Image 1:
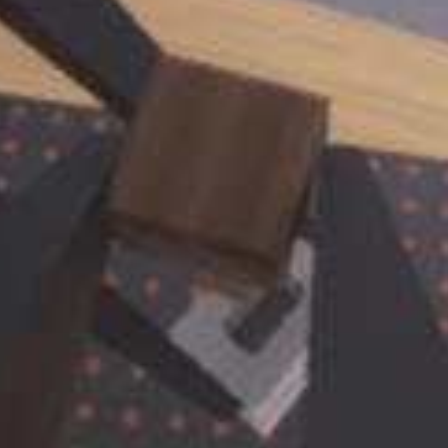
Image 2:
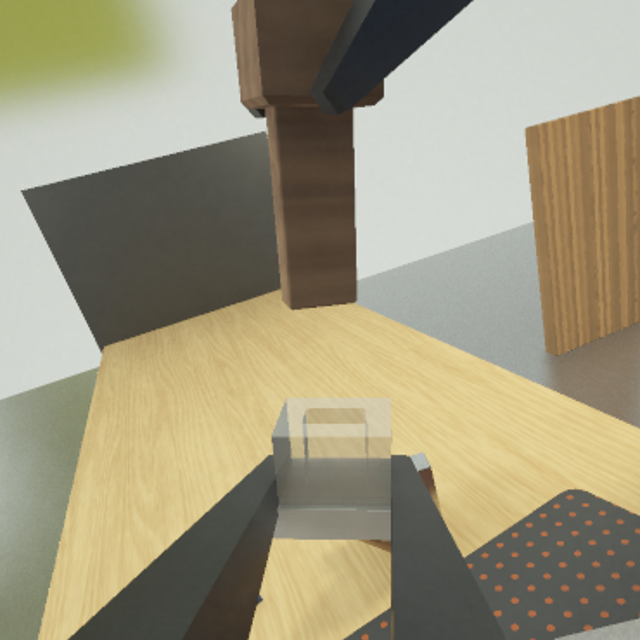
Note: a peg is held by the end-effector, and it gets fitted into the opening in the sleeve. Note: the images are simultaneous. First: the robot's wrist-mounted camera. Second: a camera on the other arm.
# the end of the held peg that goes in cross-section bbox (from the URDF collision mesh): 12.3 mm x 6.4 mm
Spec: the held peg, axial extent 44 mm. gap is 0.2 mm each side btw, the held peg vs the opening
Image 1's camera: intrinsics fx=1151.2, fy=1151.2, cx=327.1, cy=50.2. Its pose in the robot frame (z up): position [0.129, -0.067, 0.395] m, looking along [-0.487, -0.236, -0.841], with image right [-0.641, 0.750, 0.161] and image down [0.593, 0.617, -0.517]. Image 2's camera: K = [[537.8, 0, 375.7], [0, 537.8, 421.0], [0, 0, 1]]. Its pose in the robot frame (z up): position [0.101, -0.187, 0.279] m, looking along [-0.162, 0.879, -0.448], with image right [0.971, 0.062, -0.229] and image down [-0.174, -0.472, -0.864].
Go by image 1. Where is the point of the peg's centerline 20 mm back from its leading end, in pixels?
(231,214)
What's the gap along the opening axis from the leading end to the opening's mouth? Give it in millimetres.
24.5 mm
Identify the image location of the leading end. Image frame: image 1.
(241,251)
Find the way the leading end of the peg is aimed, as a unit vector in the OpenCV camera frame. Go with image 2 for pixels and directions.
[0.01, 0.88, 0.47]
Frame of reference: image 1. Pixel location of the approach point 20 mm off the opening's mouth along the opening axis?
(257,283)
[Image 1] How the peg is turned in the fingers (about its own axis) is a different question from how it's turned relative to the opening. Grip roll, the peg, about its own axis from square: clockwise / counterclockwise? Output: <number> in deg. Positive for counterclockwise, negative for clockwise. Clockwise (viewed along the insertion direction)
-14
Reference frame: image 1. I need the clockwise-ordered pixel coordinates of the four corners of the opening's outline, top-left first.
(273,260), (309,289), (253,359), (217,328)
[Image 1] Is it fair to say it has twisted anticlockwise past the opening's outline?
Yes
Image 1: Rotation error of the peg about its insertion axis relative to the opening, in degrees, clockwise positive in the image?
-23
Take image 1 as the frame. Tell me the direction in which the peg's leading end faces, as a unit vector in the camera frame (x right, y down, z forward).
[-0.01, 0.37, 0.93]
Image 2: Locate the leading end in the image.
(319,302)
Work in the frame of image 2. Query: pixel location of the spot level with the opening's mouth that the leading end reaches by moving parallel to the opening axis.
(326,424)
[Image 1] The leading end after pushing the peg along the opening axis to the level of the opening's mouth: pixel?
(251,286)
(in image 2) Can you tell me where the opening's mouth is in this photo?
(335,416)
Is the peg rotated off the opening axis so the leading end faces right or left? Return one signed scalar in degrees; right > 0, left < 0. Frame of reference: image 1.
0
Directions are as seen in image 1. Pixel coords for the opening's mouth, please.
(263,308)
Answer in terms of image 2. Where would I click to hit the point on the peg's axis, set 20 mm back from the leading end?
(313,178)
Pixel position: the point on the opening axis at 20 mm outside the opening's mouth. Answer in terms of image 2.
(330,320)
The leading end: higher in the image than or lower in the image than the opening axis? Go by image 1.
higher
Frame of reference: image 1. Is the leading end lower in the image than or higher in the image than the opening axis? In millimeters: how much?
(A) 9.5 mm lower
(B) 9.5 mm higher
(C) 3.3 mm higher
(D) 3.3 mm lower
C
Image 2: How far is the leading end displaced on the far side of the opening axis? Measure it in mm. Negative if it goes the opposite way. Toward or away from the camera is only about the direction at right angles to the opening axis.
-3.4
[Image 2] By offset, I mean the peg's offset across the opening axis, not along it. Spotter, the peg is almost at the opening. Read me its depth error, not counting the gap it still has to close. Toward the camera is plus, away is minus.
+3.4 mm
